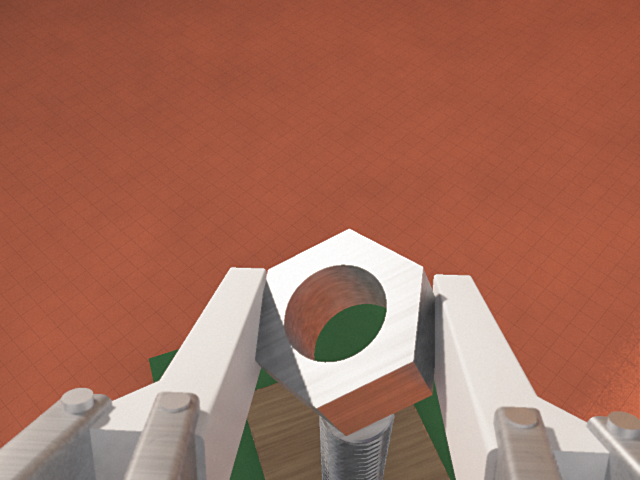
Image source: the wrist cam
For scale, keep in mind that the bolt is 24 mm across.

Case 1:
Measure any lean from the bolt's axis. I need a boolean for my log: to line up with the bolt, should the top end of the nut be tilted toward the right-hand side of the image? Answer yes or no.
yes
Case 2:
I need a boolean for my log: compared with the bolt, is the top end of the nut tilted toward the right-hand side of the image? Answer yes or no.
no
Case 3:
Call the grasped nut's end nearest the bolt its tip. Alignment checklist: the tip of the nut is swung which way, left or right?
right
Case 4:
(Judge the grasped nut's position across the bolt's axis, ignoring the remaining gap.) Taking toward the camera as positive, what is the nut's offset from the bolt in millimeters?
4.1 mm
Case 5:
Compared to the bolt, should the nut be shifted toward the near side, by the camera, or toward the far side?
Toward the far side, 4.1 mm.
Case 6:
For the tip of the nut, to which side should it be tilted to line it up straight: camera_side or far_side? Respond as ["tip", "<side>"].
["tip", "camera_side"]
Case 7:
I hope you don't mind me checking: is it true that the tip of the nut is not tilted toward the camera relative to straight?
Yes
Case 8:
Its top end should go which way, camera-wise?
Away from the camera.
